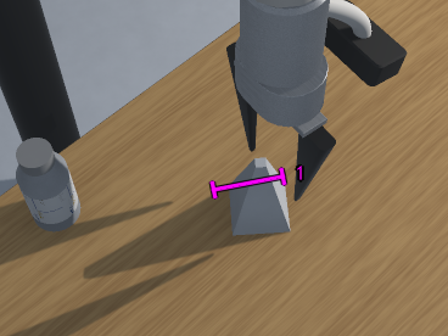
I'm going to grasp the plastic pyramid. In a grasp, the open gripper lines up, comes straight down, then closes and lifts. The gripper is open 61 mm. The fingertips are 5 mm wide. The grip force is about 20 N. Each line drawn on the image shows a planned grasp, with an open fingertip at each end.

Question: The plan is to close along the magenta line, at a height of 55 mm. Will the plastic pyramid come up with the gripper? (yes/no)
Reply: yes
